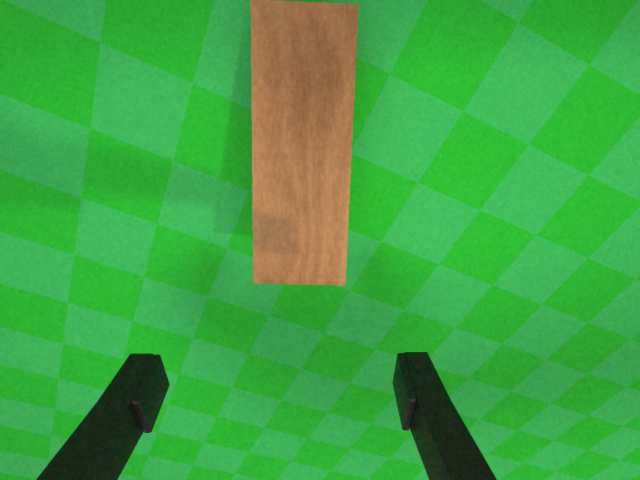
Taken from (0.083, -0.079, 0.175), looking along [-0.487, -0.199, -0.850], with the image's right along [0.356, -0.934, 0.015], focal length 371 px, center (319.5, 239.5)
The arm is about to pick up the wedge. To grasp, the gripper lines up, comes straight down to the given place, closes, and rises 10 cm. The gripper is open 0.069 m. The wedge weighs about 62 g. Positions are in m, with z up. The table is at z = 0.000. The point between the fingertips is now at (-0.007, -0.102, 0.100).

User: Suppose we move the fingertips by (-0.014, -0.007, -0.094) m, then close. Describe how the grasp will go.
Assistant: It's held firmly, and lifts cleanly.

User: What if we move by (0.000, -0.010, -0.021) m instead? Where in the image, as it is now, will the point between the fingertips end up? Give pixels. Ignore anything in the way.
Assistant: (310, 325)

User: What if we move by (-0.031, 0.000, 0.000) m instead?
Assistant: (254, 425)

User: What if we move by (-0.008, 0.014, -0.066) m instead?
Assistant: (256, 254)
